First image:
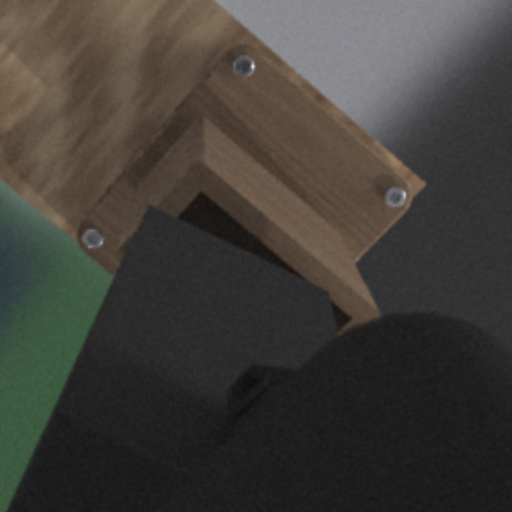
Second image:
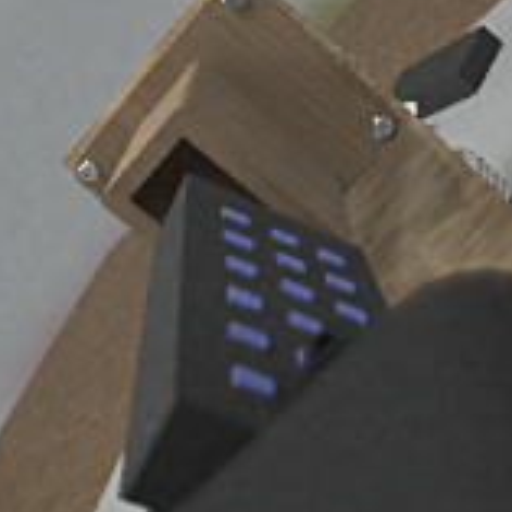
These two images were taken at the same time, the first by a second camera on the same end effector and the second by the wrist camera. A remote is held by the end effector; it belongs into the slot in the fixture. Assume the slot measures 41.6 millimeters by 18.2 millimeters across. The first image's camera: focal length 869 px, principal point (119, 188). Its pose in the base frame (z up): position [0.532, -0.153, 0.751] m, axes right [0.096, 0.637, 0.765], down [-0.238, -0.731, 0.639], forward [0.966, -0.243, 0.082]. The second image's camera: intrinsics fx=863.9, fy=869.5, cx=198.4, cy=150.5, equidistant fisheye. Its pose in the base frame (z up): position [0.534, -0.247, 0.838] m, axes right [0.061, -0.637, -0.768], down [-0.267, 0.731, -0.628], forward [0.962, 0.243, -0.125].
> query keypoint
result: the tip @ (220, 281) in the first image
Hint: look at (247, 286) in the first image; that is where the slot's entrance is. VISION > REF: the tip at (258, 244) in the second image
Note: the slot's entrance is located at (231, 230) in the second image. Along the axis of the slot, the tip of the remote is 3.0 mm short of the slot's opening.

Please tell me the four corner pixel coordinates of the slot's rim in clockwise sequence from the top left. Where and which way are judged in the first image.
(201, 190), (352, 318), (292, 378), (143, 254)
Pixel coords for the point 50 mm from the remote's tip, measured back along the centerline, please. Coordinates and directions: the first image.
(206, 397)
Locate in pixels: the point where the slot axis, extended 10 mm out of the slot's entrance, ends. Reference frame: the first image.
(250, 303)
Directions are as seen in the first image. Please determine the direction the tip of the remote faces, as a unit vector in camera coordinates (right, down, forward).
[0.15, -0.25, 0.96]
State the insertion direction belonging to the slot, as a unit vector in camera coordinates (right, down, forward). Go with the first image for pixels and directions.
[0.10, -0.24, 0.97]
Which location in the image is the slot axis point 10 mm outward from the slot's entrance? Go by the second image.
(230, 247)
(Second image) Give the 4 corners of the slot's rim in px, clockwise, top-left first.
(182, 135), (333, 259), (276, 317), (127, 199)
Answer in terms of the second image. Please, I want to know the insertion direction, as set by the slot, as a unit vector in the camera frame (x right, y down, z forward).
[0.06, -0.27, 0.96]
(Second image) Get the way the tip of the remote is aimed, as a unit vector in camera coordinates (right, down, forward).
[0.00, -0.26, 0.97]
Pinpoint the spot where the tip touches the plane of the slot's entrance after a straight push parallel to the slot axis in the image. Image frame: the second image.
(258, 239)
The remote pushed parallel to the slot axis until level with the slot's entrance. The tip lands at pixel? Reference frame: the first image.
(220, 276)
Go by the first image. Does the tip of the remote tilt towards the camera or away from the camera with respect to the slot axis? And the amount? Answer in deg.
0°
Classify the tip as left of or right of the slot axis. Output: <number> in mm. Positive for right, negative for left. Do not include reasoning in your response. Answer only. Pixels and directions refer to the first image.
-5.5
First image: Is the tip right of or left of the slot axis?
Left
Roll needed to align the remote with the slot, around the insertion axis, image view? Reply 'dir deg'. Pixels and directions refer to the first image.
cw 15
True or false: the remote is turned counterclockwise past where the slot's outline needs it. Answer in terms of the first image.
True
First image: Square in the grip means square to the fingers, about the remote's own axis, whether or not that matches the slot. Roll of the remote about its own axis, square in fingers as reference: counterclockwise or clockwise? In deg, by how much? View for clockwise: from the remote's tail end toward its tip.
Counterclockwise, 15°
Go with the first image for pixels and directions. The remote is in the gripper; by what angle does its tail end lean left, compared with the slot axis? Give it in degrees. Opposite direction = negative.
+3
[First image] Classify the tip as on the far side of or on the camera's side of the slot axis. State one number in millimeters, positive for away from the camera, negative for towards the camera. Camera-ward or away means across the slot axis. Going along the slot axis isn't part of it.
-2.7
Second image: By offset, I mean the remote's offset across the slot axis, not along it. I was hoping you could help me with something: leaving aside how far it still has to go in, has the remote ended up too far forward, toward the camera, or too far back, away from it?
back
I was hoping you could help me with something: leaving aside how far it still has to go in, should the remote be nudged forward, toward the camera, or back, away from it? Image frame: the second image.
forward
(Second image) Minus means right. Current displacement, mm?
-5.8 mm
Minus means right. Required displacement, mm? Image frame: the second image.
5.8 mm
